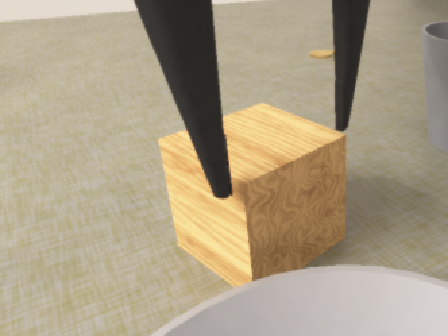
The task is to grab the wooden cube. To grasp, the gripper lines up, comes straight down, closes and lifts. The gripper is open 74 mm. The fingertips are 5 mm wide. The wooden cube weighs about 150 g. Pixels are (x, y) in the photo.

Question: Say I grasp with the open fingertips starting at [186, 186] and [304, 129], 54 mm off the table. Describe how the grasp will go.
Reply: It's held firmly, and lifts cleanly.
